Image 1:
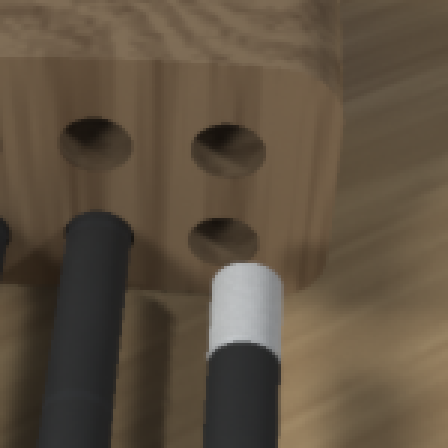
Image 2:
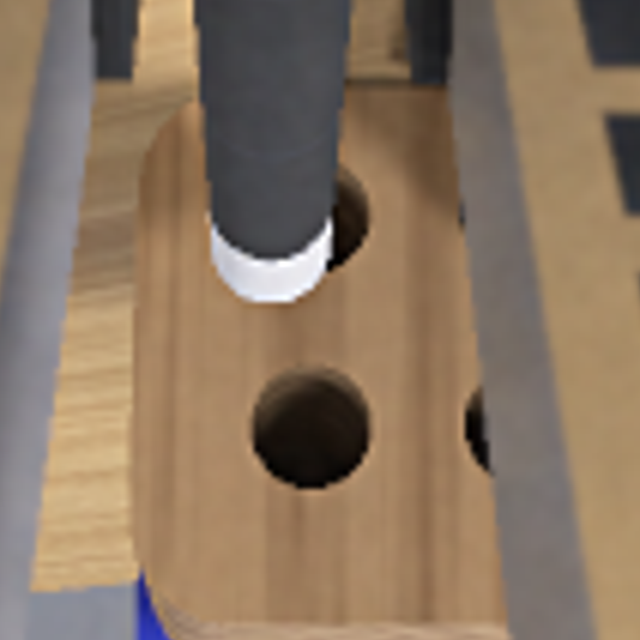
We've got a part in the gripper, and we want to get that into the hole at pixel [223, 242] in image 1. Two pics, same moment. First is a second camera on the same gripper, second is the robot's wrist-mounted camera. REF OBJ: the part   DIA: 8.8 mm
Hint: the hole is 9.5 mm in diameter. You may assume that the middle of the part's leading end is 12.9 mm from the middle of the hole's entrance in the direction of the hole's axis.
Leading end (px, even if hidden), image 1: (247, 280)
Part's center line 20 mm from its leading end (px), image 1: (242, 396)
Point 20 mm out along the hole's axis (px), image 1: (217, 347)
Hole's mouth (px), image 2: (311, 214)
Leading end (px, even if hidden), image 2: (270, 247)
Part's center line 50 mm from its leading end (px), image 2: (272, 54)
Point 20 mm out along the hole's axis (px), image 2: (316, 149)
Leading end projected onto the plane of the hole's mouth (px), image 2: (270, 283)
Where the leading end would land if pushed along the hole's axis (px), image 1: (250, 214)
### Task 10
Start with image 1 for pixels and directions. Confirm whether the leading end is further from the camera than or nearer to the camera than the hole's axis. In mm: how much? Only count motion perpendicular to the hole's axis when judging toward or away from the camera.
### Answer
Nearer, 5.5 mm
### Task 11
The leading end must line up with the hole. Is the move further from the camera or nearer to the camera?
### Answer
Further
